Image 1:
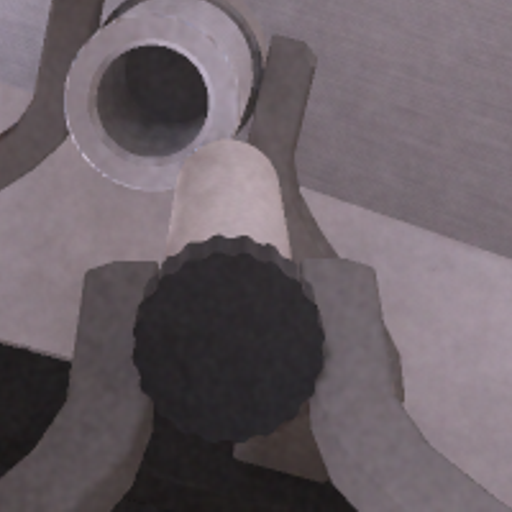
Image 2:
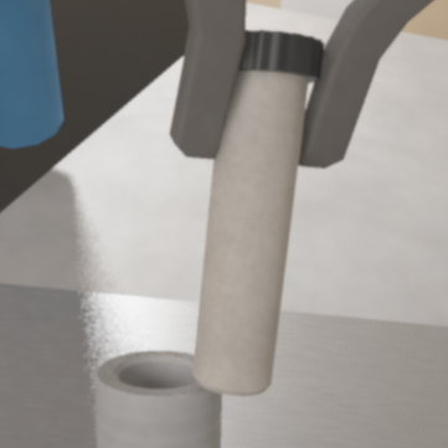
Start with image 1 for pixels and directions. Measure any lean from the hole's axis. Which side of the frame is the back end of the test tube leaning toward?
Right
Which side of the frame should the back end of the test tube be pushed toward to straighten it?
Left
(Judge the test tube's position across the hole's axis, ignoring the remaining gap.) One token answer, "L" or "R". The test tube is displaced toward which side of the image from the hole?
R
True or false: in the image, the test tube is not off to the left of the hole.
True
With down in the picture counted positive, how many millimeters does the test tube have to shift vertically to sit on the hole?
-10.8 mm
